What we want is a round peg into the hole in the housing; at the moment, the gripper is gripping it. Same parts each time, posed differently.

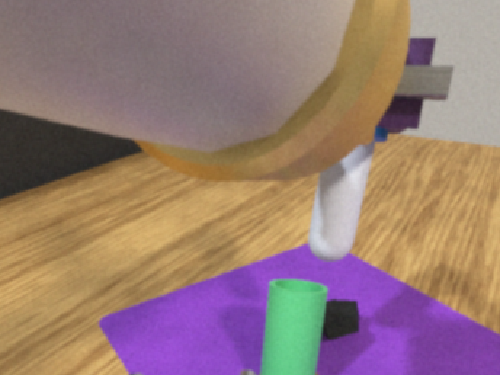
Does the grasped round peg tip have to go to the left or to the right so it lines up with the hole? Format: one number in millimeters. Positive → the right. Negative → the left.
-15.0
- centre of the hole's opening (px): (298, 285)
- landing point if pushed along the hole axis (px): (322, 288)

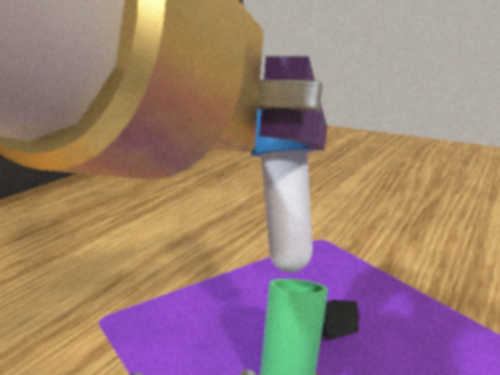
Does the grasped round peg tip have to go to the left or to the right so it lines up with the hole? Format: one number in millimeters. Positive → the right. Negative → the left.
5.4
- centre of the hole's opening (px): (298, 285)
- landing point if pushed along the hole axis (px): (290, 282)

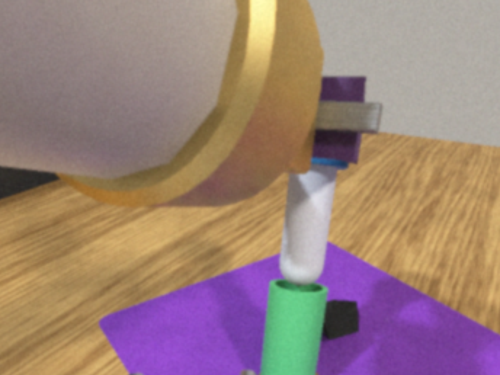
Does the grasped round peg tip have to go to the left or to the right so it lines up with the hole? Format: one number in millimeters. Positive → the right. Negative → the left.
0.0
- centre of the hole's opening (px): (298, 285)
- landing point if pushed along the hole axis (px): (298, 285)

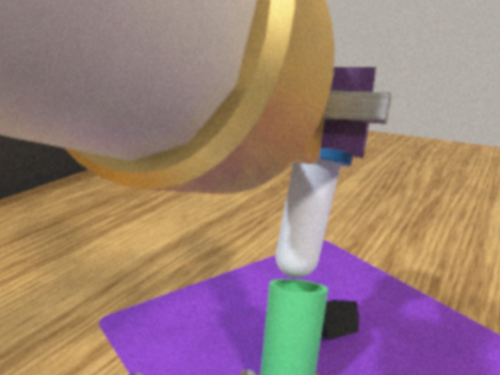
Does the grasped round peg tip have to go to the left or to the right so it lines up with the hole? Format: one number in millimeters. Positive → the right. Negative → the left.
4.4
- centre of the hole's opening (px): (298, 285)
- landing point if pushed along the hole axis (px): (292, 283)
